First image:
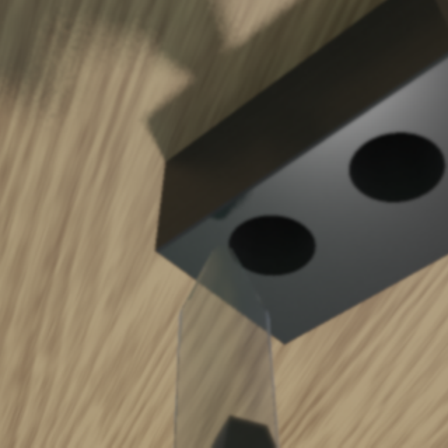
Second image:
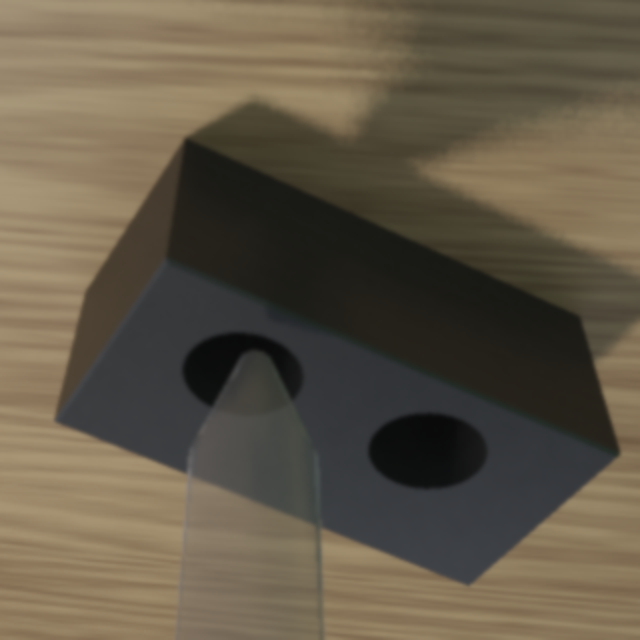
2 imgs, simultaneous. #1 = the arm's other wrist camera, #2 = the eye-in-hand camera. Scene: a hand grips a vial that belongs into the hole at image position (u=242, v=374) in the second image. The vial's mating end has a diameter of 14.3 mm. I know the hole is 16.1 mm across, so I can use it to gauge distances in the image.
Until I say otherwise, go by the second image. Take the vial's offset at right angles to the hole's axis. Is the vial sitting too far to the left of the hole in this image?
No
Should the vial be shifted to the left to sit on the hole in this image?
Yes
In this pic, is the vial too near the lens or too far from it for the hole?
Too near
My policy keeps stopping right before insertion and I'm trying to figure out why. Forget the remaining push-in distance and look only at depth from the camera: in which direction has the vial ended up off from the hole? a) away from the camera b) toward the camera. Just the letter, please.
b
